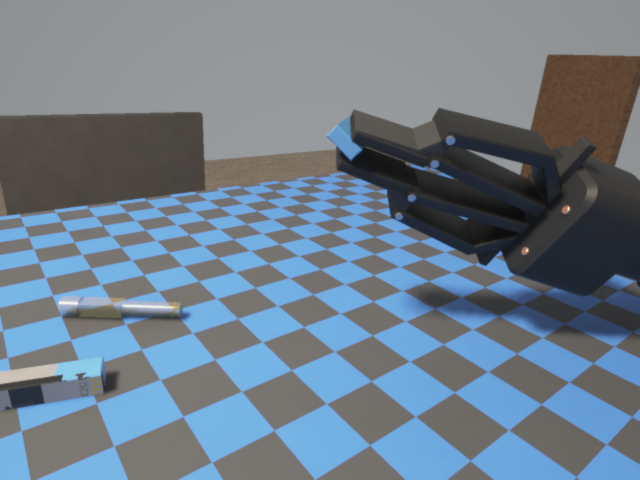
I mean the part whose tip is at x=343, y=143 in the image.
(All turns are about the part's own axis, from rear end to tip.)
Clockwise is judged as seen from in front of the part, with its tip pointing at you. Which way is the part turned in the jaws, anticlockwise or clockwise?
clockwise
